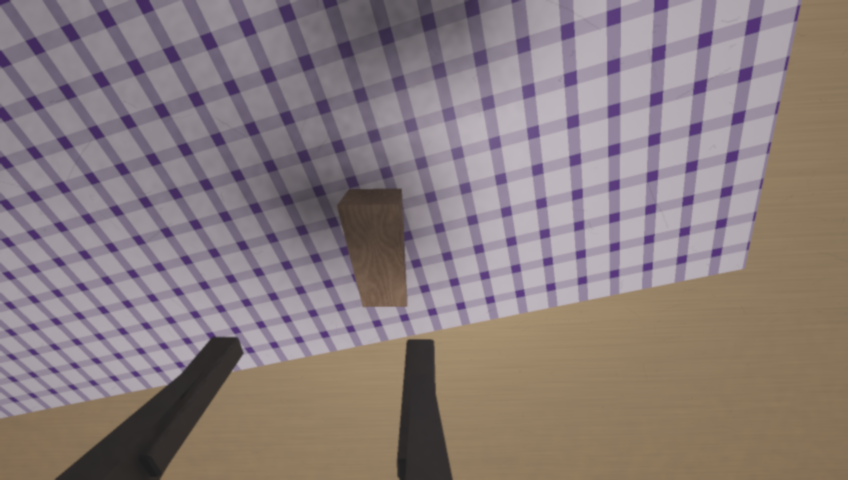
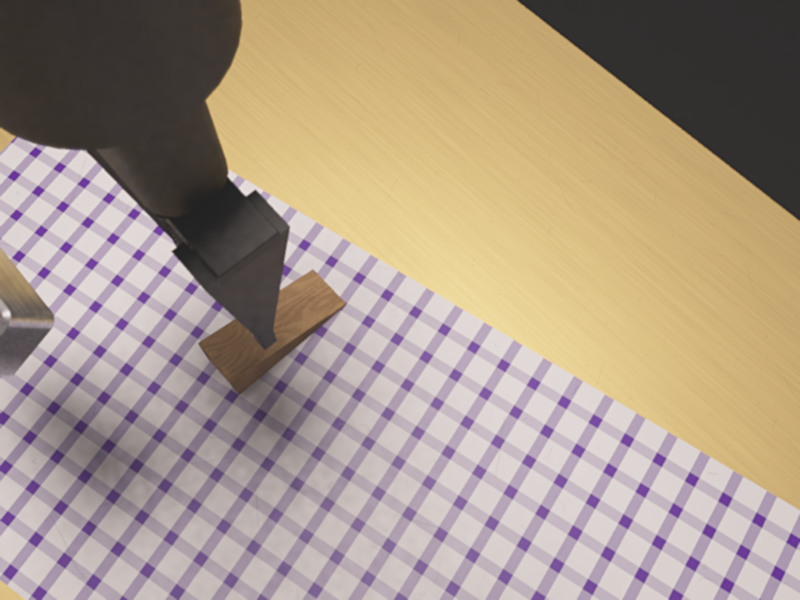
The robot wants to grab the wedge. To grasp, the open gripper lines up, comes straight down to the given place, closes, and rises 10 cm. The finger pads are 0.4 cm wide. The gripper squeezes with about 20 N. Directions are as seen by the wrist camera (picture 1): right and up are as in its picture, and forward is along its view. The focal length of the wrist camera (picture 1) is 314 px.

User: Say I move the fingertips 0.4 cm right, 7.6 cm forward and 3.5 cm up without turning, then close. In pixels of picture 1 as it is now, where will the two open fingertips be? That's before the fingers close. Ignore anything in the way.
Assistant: (332, 232) and (422, 233)

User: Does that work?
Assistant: Yes.

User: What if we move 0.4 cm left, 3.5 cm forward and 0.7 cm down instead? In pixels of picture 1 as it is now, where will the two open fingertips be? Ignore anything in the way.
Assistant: (283, 333) and (401, 334)

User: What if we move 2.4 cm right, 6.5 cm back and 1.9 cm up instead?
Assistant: (81, 373) and (649, 381)
